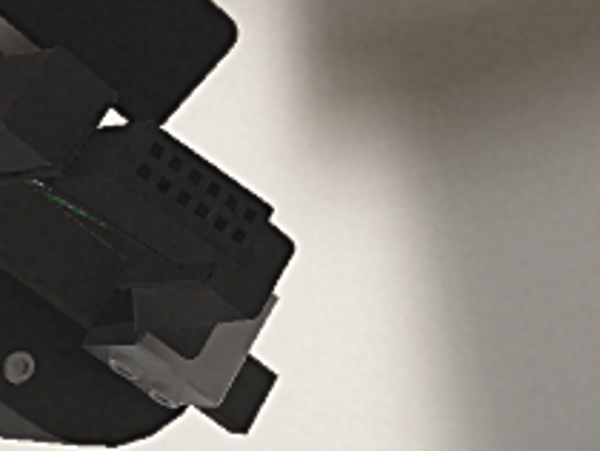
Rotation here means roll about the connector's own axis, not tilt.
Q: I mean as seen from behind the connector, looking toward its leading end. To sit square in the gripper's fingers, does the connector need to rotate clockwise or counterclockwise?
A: Counterclockwise
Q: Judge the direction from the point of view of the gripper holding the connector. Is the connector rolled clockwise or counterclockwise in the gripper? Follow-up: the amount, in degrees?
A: 5 degrees clockwise
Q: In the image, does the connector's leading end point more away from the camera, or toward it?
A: Toward
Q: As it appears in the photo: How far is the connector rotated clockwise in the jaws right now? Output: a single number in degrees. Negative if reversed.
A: -5
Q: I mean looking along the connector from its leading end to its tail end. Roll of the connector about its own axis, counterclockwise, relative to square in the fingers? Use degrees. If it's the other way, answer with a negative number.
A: 5
